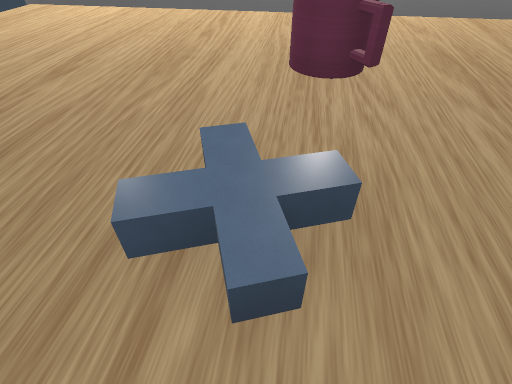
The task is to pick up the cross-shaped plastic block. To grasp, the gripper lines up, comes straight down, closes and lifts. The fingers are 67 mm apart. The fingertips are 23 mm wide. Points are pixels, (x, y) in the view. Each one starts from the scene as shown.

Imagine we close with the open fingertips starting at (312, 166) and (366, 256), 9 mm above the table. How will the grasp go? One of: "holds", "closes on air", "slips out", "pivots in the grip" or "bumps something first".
holds

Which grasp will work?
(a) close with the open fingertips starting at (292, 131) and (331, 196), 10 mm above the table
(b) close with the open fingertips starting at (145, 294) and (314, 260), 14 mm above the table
(b)

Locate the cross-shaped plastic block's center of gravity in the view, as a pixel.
(240, 200)

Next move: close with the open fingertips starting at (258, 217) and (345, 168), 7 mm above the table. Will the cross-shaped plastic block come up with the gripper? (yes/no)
no

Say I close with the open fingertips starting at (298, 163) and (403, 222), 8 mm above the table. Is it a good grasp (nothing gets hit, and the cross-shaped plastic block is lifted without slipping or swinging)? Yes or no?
No

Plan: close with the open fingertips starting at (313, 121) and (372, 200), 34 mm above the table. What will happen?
The fingers miss it, and close on air.
